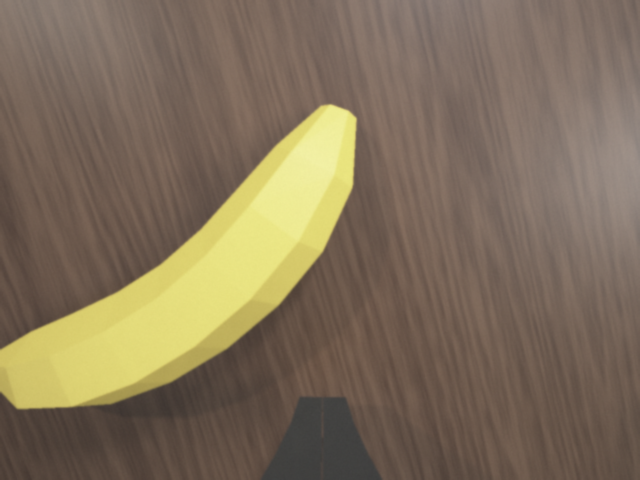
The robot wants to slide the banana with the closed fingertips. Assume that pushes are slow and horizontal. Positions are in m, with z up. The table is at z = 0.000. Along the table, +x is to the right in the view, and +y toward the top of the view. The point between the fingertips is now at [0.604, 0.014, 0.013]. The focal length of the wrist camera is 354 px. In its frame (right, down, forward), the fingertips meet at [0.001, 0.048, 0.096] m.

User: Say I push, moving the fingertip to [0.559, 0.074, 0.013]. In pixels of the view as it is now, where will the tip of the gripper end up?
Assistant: [141, 194]

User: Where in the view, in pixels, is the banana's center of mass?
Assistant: [185, 293]

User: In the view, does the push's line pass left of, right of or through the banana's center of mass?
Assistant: Right of it

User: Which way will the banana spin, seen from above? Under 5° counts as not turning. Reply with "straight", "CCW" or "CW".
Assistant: CCW

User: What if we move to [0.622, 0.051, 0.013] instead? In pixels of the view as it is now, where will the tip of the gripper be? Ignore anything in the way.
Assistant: [390, 283]

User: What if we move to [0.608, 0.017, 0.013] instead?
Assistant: [334, 406]
